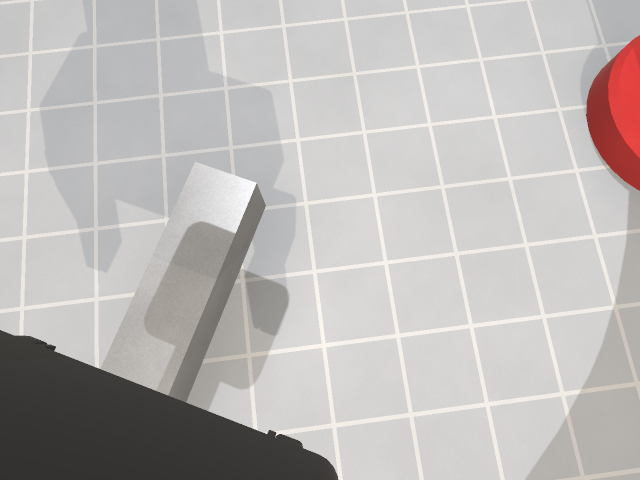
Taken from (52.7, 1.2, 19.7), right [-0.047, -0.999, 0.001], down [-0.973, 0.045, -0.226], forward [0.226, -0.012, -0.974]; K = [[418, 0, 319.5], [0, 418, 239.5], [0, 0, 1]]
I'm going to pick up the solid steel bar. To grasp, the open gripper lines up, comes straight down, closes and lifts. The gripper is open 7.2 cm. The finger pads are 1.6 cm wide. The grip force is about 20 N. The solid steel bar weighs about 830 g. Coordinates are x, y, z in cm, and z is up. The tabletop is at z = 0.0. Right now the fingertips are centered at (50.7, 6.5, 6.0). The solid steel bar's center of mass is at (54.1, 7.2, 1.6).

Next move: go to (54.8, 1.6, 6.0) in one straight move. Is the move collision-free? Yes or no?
Yes
